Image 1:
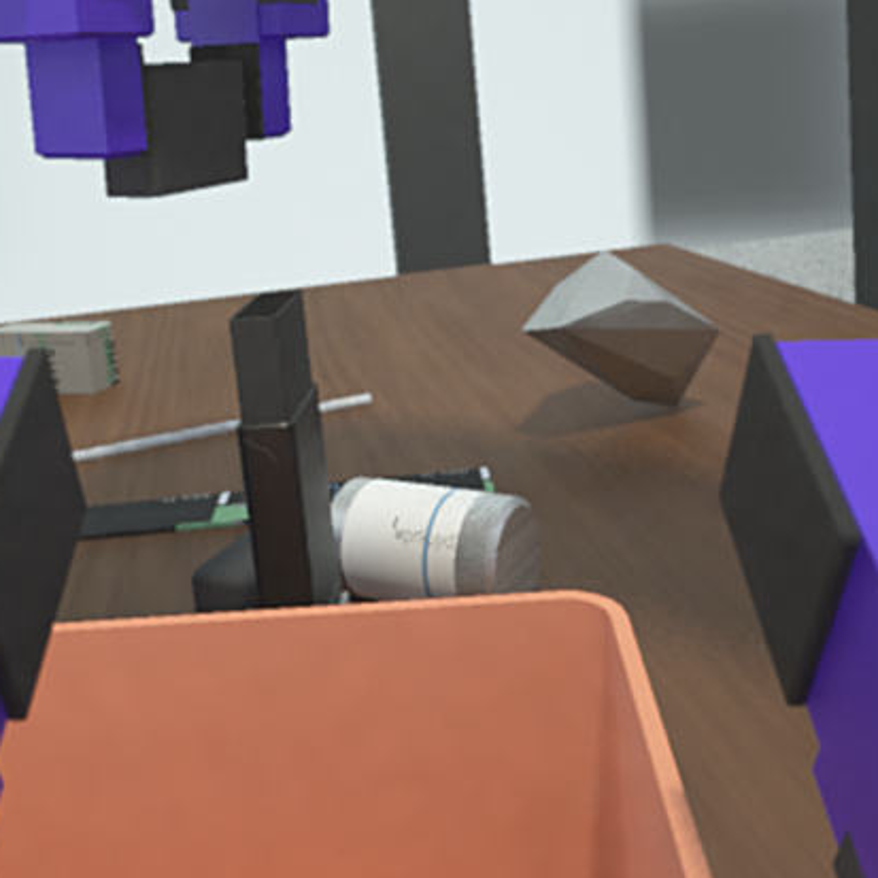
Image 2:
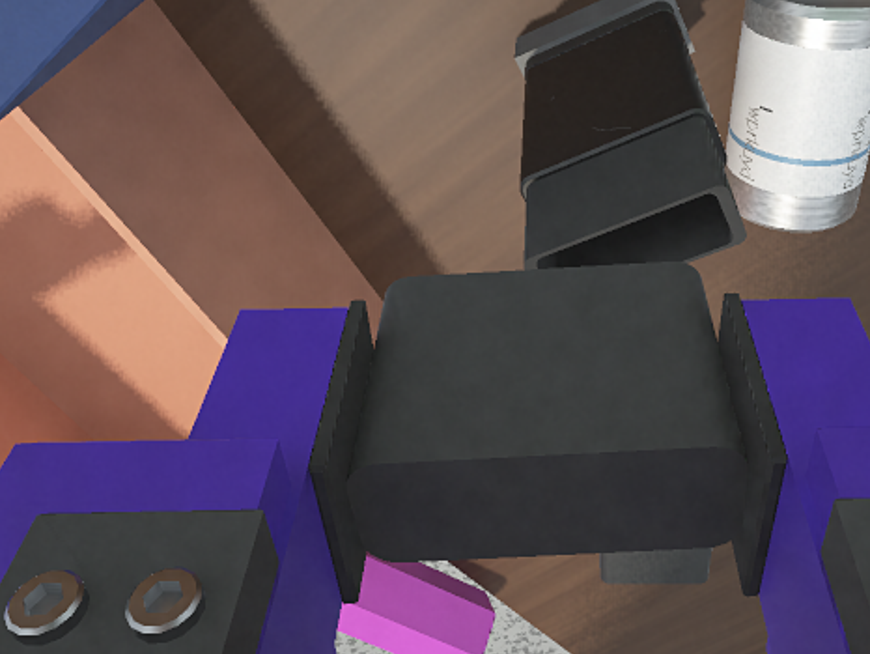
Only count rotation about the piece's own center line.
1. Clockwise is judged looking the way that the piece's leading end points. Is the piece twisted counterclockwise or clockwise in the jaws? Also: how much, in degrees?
Counterclockwise, 2.7 deg
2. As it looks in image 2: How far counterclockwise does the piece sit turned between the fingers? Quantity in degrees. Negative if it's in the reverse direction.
2.7
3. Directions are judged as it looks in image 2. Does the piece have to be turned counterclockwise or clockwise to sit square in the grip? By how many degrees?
Clockwise, 2.7 deg
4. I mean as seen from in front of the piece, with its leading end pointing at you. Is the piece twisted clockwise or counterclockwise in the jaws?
Clockwise
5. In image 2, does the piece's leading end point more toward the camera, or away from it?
Away
